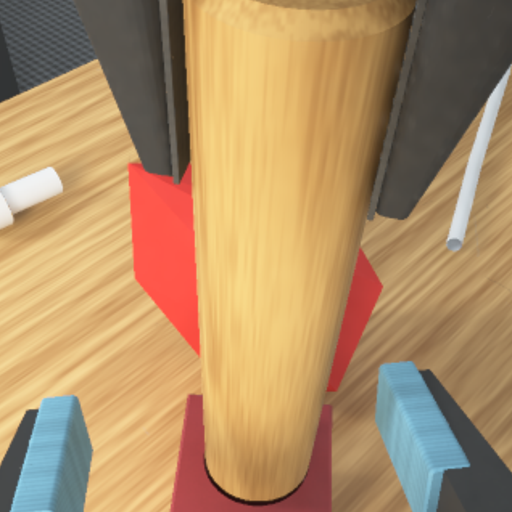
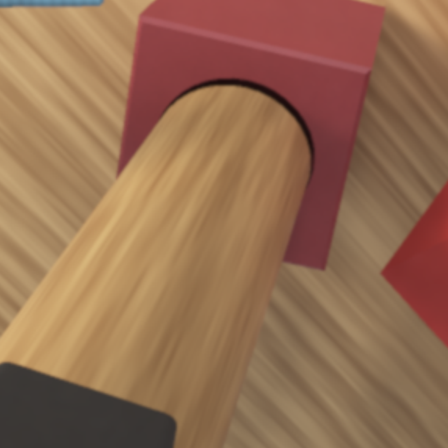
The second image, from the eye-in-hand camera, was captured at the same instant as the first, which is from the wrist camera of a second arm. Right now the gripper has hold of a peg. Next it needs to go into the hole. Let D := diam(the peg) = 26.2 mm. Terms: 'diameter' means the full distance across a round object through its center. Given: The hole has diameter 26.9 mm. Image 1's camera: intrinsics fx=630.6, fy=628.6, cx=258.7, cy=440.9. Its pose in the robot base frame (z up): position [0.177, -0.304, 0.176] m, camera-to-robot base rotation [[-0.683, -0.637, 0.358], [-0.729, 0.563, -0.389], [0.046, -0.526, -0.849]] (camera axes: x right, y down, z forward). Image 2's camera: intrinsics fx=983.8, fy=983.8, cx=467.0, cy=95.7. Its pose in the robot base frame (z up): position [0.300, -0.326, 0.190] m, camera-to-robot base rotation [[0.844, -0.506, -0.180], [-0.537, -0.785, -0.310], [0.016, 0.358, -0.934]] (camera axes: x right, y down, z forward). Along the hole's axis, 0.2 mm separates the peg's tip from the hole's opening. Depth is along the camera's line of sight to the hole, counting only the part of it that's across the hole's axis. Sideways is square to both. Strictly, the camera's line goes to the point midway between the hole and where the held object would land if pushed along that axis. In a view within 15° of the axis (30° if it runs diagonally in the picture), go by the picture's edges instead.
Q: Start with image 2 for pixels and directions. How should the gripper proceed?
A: It's lined up and straight, so guide it straight in.
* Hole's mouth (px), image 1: [256, 458]
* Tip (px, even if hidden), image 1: [257, 458]
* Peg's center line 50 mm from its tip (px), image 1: [269, 324]
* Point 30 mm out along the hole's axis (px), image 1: [262, 388]
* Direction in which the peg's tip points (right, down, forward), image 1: [-0.05, 0.52, 0.85]
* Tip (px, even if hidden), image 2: [234, 154]
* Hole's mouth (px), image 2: [234, 153]
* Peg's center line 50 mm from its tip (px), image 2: [147, 325]
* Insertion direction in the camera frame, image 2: [-0.02, -0.36, 0.93]
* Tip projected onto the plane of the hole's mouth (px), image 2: [234, 153]
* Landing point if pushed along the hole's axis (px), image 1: [257, 458]
